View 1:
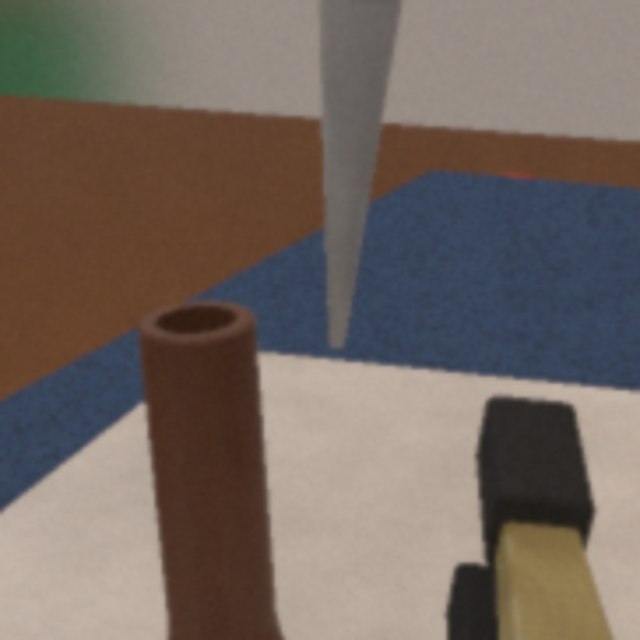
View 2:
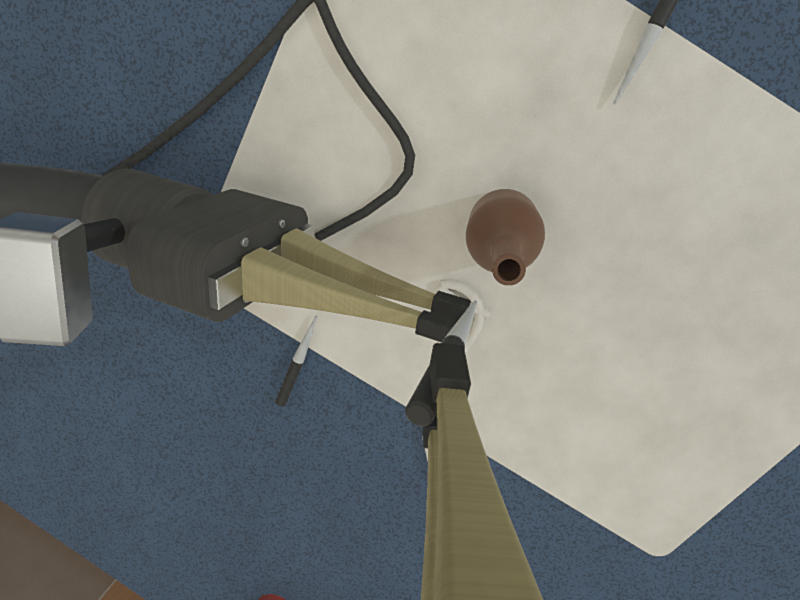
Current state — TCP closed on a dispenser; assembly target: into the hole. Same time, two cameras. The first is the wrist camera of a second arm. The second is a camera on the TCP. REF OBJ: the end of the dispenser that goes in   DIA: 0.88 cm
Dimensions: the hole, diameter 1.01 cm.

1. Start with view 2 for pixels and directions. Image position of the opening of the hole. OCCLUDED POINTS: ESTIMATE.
[508, 270]
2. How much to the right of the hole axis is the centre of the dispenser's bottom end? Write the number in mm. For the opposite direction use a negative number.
-15
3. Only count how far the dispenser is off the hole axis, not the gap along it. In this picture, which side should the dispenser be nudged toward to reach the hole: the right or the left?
It should be nudged toward the right.
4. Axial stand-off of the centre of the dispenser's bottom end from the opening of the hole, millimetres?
0 mm
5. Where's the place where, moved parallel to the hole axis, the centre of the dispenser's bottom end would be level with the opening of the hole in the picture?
[475, 301]
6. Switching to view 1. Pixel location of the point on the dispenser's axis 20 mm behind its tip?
[347, 184]
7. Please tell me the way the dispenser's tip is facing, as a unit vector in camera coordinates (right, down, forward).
[-0.08, 0.88, 0.47]
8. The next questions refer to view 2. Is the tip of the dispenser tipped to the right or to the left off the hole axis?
Right
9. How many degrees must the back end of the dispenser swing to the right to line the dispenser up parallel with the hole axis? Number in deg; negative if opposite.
9
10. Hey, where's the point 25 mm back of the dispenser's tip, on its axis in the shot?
[463, 326]
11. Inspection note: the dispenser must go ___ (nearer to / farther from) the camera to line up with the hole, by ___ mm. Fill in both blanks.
Nearer to, 15 mm
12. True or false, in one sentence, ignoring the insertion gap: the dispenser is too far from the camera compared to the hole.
True, it is too far from the camera.
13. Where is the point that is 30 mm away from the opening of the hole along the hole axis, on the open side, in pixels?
[511, 291]
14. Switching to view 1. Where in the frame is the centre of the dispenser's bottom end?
[336, 344]
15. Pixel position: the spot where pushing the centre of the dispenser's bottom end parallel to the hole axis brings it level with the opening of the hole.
[336, 346]
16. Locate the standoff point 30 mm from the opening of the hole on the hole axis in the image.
[175, 76]
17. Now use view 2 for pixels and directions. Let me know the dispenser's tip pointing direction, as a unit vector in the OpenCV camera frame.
[0.33, -0.40, 0.86]
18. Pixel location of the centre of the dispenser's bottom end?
[475, 301]
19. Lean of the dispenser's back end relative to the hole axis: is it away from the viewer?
Yes
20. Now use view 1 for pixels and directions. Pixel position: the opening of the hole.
[196, 319]
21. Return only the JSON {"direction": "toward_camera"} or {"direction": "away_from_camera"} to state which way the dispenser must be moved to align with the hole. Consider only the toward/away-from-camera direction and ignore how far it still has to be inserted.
{"direction": "away_from_camera"}
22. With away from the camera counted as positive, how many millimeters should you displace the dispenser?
13 mm
